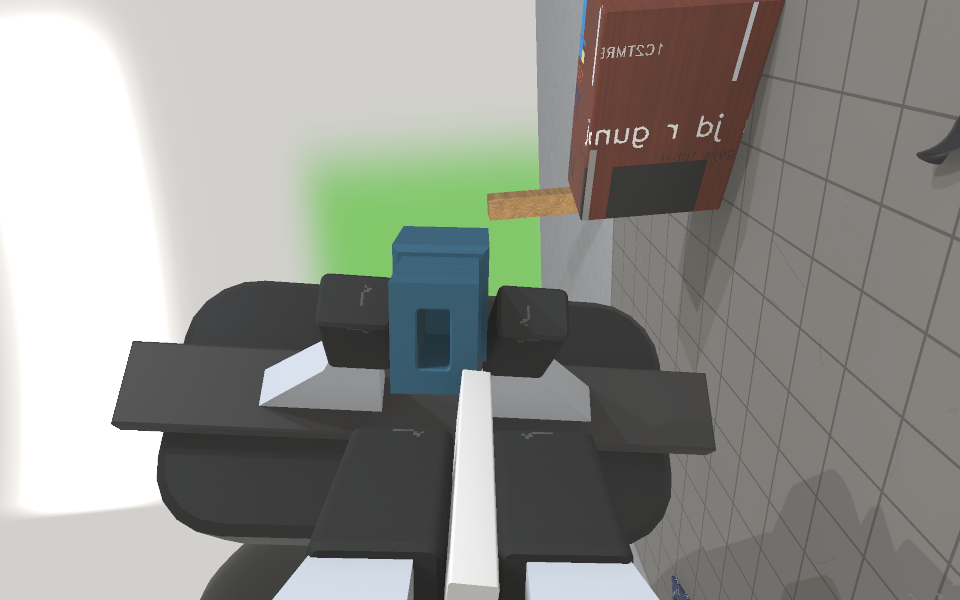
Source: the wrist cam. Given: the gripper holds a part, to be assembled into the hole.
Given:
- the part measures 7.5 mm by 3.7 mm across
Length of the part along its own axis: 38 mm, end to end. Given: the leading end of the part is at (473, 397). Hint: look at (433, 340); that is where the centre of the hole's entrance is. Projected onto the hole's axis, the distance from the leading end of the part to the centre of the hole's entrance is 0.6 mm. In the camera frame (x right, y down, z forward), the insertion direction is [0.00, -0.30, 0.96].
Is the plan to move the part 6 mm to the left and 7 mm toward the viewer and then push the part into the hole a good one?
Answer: No. Roll the part 5° anticlockwise, as seen from its back end. Then make that move, and slide it straight in.
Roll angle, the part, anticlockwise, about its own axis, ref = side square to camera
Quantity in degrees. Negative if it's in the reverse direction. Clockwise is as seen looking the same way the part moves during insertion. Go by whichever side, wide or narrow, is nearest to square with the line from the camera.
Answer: -5
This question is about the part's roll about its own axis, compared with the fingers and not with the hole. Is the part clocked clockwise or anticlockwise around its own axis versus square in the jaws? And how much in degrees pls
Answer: Clockwise, 5°
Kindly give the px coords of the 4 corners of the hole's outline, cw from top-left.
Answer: (416, 310), (450, 310), (449, 369), (417, 369)
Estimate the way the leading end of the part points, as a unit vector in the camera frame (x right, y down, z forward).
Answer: [0.00, -0.30, 0.96]
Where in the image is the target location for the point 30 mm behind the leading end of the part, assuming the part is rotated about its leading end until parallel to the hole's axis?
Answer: (470, 554)
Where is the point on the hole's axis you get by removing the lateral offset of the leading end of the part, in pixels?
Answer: (433, 342)
